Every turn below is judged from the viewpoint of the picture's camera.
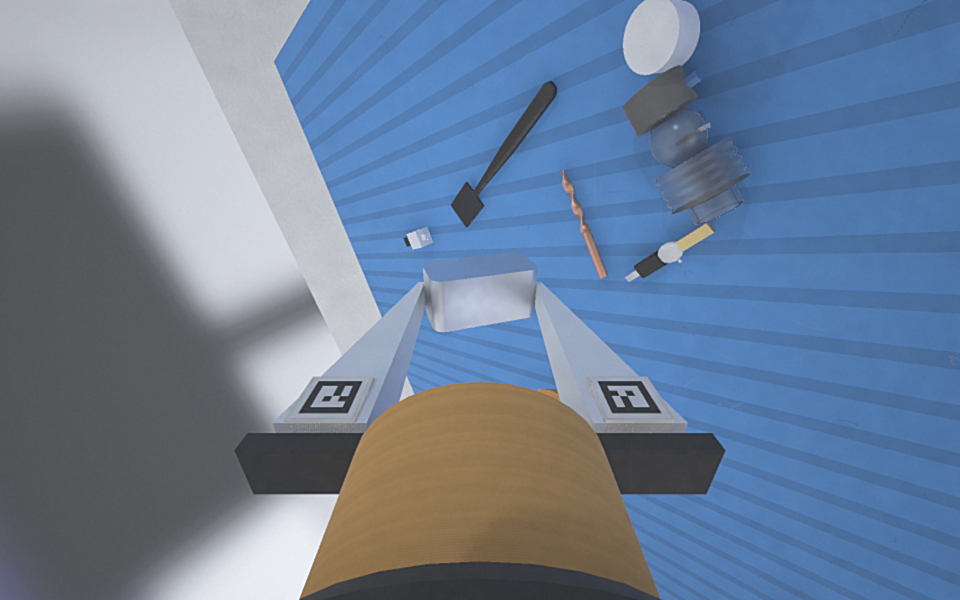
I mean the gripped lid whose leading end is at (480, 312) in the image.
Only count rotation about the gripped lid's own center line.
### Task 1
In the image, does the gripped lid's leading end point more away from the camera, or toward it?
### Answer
away

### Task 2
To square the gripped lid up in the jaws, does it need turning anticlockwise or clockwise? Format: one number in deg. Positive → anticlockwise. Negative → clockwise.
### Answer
-19
